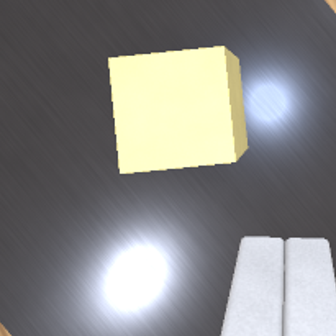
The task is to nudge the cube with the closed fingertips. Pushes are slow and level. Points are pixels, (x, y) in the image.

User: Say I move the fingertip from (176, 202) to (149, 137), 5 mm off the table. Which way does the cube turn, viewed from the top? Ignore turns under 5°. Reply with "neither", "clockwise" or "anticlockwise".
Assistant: clockwise
